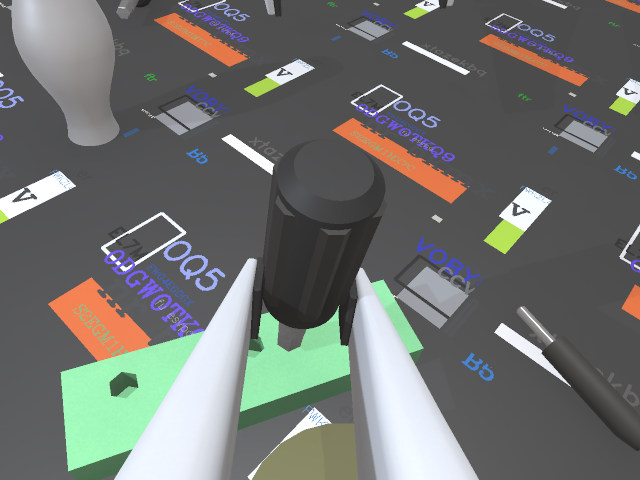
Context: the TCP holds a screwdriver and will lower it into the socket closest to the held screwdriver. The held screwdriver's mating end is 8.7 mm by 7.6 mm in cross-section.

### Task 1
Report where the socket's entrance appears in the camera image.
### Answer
(250, 346)

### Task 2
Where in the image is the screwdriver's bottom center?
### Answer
(289, 339)

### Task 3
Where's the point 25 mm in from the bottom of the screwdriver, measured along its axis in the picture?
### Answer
(298, 306)

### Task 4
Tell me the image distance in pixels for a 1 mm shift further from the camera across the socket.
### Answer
2.7

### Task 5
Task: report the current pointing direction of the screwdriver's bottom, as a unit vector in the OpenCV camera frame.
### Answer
[-0.15, 0.55, 0.82]

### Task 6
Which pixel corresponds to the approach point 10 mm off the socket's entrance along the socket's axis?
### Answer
(250, 330)

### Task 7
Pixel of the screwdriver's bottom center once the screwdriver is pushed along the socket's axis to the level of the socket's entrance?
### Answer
(288, 345)

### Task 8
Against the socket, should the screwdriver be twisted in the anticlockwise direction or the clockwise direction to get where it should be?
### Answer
anticlockwise

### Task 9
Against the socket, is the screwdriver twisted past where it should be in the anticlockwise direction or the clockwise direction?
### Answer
clockwise

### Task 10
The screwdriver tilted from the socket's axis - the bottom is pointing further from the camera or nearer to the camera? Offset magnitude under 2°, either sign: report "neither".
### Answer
further

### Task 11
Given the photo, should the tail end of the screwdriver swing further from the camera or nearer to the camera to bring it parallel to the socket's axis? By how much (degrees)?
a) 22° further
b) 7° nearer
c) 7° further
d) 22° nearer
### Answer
c

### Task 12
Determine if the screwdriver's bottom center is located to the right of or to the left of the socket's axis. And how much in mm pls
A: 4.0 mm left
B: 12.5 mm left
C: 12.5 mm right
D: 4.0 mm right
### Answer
C

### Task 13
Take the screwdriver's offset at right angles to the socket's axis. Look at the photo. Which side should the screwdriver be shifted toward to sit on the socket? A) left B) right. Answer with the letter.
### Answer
A

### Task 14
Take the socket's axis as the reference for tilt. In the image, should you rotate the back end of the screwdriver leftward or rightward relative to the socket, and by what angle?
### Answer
Leftward, 3°

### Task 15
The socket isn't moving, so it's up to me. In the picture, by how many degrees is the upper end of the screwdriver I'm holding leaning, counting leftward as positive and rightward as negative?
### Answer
-3°

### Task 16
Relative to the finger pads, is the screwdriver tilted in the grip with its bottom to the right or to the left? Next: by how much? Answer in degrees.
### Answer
2° left

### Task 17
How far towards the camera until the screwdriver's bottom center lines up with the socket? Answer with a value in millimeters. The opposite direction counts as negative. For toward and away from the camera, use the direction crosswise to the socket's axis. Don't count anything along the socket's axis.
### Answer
0.2
